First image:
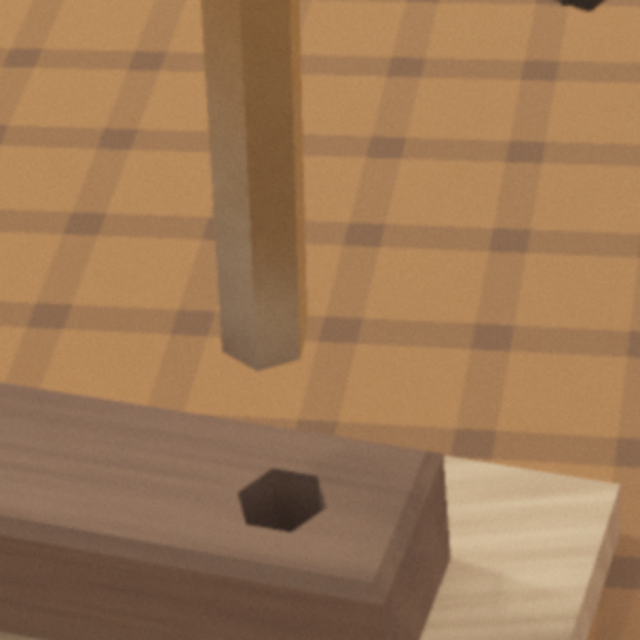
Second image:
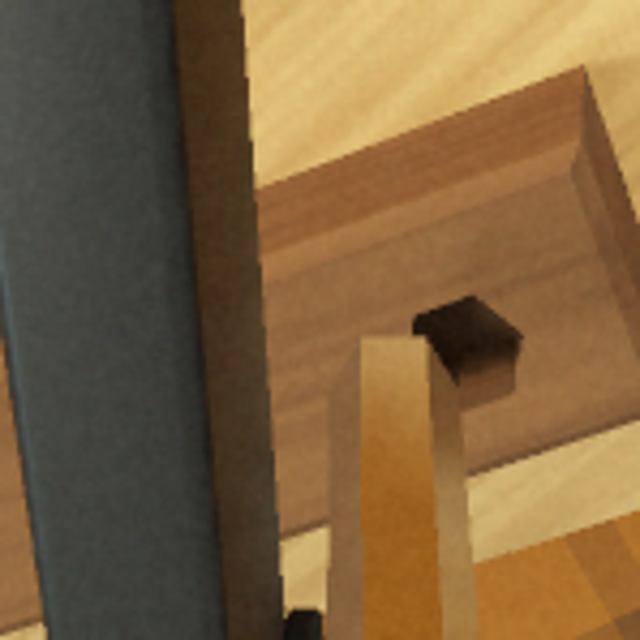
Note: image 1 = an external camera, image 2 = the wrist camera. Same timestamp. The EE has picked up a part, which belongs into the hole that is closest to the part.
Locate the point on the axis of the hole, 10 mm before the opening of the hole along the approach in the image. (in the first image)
x=272, y=431

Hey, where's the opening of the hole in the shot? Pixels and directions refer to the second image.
x=464, y=355

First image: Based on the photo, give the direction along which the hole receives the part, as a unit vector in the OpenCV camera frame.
[0.11, 0.75, 0.66]

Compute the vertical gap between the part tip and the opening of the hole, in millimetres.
16

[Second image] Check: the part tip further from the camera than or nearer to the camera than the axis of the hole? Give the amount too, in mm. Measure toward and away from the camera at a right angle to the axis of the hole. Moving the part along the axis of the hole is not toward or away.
4 mm nearer

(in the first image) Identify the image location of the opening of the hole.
x=281, y=500

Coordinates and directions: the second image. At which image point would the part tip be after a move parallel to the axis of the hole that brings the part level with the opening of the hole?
x=409, y=294

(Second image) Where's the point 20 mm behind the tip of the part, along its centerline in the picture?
x=398, y=520

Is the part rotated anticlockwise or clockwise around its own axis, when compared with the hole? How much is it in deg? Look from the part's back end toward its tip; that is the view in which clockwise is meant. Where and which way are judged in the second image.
21° clockwise

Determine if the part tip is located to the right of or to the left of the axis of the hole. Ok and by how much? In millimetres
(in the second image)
5 mm left

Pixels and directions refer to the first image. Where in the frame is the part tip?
x=265, y=343

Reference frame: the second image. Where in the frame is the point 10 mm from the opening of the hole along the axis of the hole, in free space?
x=458, y=412

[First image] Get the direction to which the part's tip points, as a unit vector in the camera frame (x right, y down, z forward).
[0.04, 0.71, 0.70]

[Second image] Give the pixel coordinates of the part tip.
x=394, y=388

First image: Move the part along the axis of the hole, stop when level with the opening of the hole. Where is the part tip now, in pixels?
x=280, y=457

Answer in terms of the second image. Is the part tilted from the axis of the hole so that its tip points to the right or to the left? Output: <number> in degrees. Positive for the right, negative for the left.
-5

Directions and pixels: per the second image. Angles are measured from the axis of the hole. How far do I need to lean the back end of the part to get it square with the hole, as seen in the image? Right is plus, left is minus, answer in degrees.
-5°

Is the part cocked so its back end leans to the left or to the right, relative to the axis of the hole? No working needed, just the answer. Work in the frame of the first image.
right

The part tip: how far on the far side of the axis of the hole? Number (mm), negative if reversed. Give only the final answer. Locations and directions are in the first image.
6
